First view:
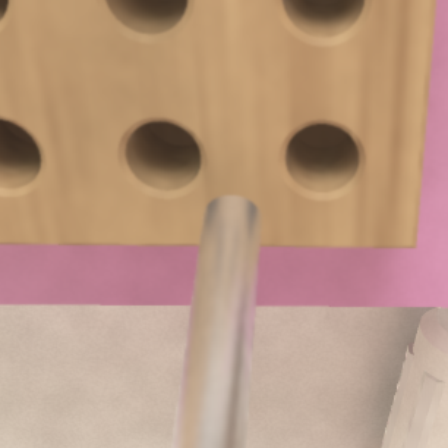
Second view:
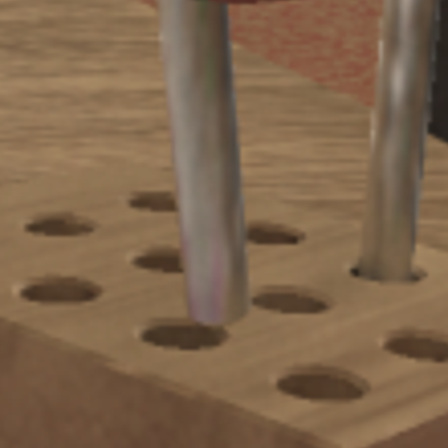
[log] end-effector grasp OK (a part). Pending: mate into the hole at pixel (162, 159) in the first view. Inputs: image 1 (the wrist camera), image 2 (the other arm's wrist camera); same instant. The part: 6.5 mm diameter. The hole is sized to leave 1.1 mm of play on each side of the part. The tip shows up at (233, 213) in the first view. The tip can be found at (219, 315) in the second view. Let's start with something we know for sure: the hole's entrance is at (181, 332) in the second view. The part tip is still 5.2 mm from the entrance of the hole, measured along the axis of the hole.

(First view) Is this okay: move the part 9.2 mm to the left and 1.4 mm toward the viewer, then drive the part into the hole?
No. Tilt the part's tail end 4° to the left and 12° toward the viewer, pivoting on its tip. Then make that move, and slide it straight in.
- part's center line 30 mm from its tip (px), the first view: (210, 436)
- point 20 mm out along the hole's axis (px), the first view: (129, 248)
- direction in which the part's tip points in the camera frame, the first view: [-0.03, -0.74, 0.68]
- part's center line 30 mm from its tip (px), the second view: (194, 31)
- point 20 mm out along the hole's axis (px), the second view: (192, 148)
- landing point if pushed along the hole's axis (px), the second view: (215, 363)
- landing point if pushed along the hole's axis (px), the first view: (237, 192)
